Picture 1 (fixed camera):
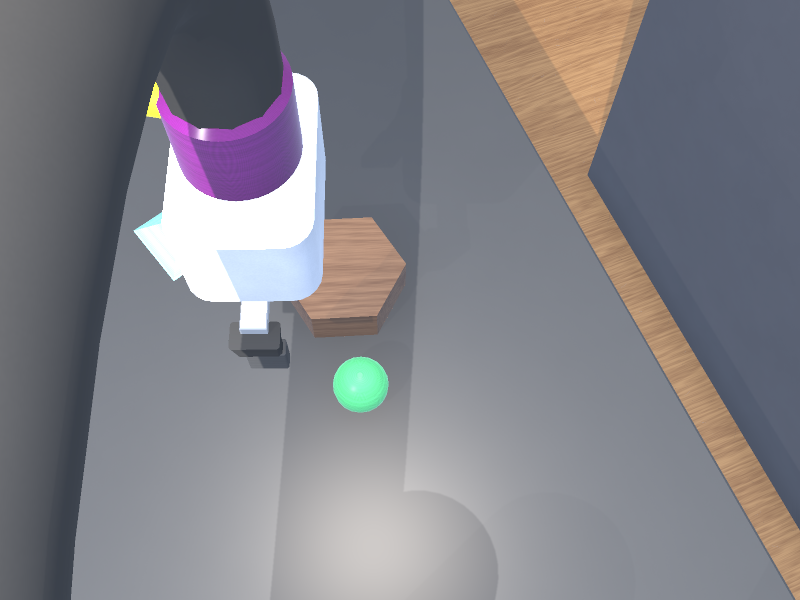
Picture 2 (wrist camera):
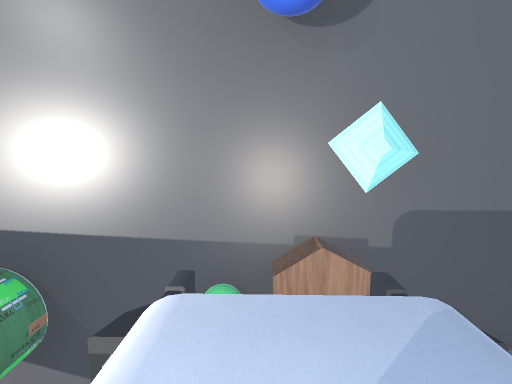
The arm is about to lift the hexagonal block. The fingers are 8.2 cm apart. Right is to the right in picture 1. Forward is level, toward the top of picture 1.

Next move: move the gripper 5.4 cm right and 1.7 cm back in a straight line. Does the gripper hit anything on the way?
No.
